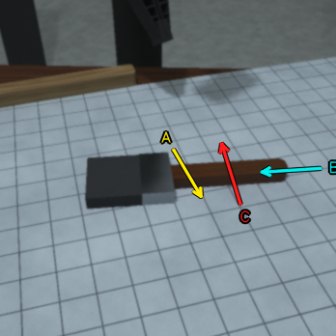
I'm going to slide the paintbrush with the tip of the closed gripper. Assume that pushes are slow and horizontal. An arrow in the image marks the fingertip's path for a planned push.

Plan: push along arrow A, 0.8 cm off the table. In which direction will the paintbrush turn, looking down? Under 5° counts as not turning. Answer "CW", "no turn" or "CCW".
CW
